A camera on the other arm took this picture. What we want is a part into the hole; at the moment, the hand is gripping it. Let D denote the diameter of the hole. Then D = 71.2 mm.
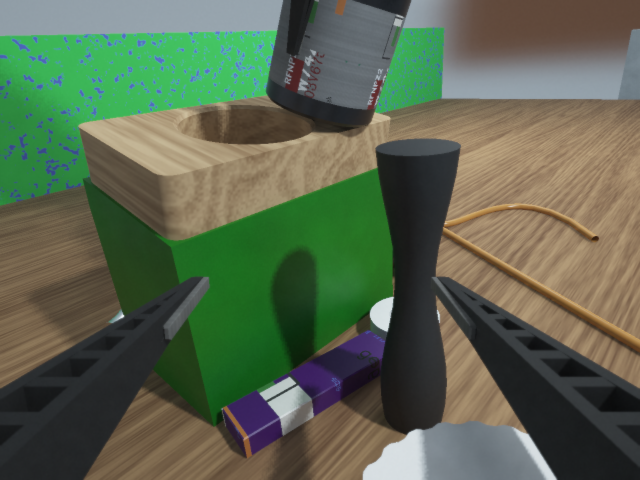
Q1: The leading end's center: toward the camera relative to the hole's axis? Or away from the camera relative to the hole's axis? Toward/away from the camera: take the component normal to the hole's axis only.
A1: Away

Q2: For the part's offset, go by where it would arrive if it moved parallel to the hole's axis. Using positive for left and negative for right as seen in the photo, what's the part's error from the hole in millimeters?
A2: -39.8 mm

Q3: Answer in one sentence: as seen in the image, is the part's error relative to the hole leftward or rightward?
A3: Its error is rightward.

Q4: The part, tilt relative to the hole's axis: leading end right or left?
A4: Left

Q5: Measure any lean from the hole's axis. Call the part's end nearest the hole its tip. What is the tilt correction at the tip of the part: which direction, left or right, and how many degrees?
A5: Right, 12°
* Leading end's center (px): [318, 108]
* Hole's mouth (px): [246, 122]
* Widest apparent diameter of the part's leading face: 102 px
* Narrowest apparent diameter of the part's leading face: 23 px
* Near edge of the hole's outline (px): [240, 142]
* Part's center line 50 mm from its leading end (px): [344, 11]
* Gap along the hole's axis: 0.60 cm
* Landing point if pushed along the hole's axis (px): [318, 118]
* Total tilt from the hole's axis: 12°
